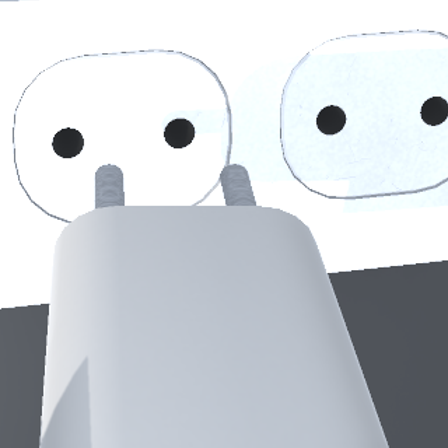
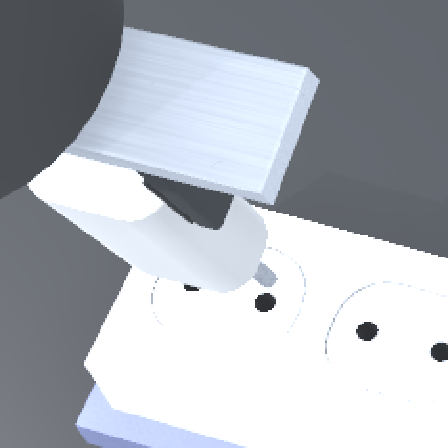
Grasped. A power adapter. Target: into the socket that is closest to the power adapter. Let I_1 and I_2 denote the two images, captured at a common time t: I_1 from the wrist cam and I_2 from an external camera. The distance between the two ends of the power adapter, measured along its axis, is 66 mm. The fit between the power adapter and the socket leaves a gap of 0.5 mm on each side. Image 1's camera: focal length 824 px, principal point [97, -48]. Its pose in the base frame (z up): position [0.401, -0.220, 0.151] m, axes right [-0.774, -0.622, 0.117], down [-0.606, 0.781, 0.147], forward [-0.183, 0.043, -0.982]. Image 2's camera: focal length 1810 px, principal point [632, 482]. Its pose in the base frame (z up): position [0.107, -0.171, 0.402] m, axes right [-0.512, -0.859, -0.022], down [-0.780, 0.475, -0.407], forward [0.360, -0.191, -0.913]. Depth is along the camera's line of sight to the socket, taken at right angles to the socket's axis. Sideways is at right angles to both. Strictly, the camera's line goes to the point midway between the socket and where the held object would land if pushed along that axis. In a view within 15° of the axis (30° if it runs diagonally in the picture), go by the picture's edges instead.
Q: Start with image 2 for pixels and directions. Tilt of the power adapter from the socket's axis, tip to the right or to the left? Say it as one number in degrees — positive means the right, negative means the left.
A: 14
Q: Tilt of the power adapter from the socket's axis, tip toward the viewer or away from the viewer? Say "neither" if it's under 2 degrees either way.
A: away
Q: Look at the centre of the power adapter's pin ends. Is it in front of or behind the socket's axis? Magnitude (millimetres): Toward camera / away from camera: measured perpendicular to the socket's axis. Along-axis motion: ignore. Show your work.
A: Image 2: tip at [234, 270], socket at [229, 292]
Image 1: tip at [171, 173], socket at [124, 138]
Let g be the gap along the axis, d the offset away from image 2's camera, and s the offset to the right in image 2
s ≈ 3.2 mm
In image 2 it looks 4.2 mm out along the axis: 0.54 g + 0.84 d - 0.01 s = 4.2
In image 1 it looks 7.6 mm out along the axis: 0.39 g - 0.84 d - 0.38 s = 7.6
Solving: g = 14.0 mm, d = -4.0 mm
Final answer: in front, 4.0 mm
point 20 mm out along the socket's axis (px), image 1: [144, 189]
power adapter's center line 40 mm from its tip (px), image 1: [202, 405]
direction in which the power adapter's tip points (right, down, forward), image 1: [0.00, -0.37, 0.93]
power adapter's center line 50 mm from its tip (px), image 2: [135, 189]
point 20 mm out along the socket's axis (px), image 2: [209, 249]
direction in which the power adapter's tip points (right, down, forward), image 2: [0.21, 0.23, 0.95]
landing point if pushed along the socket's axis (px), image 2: [247, 300]
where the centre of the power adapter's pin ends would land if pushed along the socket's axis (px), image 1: [154, 139]
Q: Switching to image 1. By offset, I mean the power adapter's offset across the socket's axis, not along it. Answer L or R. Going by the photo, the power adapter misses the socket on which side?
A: R
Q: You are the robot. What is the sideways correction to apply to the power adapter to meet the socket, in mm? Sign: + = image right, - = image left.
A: -4.5 mm
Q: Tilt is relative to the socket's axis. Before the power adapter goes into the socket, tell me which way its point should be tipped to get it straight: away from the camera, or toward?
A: Away
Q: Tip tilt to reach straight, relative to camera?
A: 10° away from the camera.
